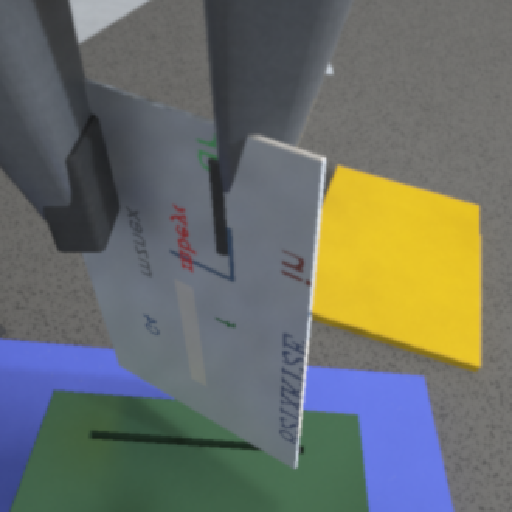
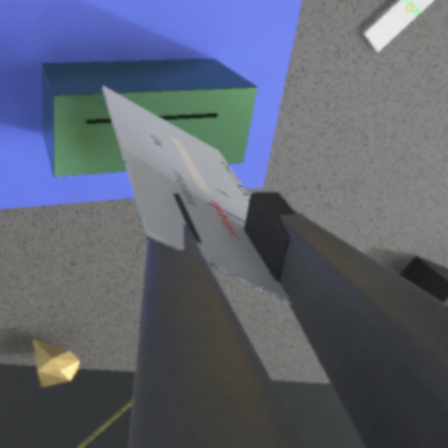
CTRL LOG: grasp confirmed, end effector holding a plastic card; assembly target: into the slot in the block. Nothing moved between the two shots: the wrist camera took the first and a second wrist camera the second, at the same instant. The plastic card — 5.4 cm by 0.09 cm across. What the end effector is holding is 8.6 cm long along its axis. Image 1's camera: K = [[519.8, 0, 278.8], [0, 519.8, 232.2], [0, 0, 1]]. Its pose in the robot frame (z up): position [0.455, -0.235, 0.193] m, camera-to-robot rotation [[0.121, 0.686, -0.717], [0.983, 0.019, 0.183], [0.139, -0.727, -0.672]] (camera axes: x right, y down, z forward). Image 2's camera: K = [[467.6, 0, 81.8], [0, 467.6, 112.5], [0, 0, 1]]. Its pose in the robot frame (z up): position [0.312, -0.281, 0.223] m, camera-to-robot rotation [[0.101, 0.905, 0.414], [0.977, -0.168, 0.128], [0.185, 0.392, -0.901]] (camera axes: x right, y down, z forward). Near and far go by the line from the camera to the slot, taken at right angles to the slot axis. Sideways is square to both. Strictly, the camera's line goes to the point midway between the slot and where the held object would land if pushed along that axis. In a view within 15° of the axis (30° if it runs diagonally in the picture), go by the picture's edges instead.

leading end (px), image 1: (201,412)
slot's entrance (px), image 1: (198,442)
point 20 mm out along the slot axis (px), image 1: (201,403)
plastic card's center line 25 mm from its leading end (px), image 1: (192,355)
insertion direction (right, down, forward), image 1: [-0.14, 0.73, 0.67]
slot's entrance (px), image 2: (153,118)
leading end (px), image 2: (162,120)
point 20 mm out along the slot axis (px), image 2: (171,140)
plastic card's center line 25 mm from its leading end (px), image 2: (178,150)
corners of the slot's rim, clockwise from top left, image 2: (86,119), (217,112), (216,117), (86,124)
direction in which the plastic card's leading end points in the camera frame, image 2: [-0.07, -0.39, 0.92]
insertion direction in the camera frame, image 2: [-0.19, -0.39, 0.90]
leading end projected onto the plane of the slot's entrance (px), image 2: (154,110)
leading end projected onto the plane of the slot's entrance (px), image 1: (200,430)
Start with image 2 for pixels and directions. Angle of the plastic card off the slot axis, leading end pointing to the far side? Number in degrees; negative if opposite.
5
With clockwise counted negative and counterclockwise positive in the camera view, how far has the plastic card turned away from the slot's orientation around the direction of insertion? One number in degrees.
-30°
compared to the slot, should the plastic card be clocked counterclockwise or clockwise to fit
counterclockwise
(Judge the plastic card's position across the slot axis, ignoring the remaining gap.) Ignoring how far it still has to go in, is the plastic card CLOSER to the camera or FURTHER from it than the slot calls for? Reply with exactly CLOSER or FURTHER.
CLOSER
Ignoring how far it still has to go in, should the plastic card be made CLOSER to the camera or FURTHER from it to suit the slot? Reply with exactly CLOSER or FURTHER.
FURTHER
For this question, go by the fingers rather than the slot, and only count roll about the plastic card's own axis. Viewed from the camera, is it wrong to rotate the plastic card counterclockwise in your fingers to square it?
No
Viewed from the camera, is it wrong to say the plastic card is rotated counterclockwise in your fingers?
Yes
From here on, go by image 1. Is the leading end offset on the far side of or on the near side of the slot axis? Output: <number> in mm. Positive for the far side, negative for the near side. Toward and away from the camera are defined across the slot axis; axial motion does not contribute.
3.3
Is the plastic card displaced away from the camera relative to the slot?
Yes
